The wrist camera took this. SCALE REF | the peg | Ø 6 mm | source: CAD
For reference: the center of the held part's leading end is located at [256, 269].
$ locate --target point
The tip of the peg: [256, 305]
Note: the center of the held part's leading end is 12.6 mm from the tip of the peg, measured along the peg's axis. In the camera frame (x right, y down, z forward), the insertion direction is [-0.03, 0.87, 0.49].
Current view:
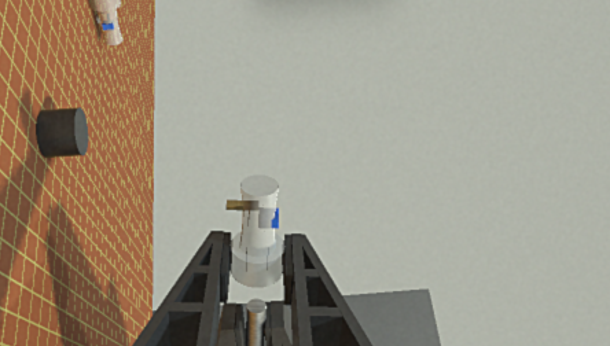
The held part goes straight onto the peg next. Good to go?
No. Shift the held part 0.0021 m towards the camera. Then guide it straight on.

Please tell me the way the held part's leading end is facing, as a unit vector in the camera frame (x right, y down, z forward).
[-0.03, 0.87, 0.49]

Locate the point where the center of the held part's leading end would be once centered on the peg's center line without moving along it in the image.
[257, 274]

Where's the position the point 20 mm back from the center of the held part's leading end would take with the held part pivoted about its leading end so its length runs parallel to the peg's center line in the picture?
[258, 215]

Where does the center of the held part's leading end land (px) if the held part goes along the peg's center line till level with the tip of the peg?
[255, 300]
